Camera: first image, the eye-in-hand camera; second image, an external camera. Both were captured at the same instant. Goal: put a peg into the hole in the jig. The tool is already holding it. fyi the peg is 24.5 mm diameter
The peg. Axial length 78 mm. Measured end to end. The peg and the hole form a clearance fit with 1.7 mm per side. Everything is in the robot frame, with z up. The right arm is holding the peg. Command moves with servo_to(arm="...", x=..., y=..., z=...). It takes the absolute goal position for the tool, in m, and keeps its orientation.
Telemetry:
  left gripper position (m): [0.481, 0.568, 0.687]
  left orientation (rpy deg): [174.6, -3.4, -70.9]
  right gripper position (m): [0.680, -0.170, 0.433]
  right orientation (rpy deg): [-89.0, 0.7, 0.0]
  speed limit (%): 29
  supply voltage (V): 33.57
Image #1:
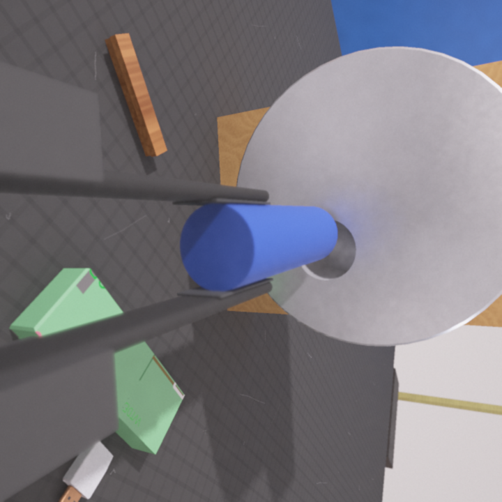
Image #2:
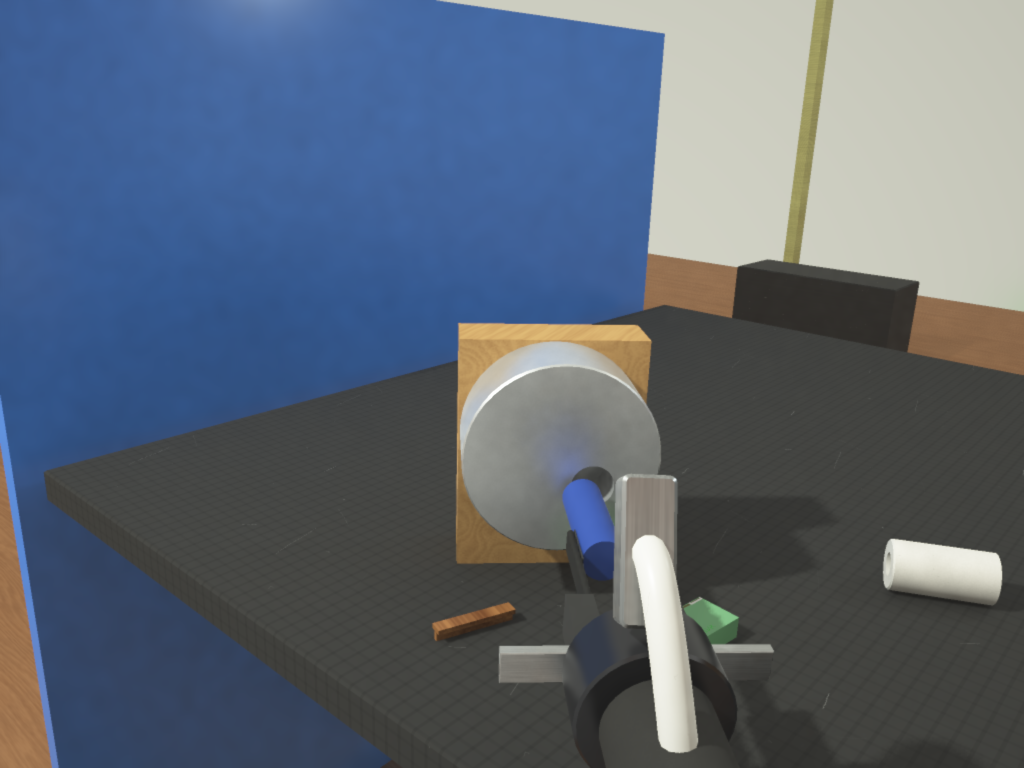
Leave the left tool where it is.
servo_to(arm="left", x=0.481, y=0.568, z=0.687)
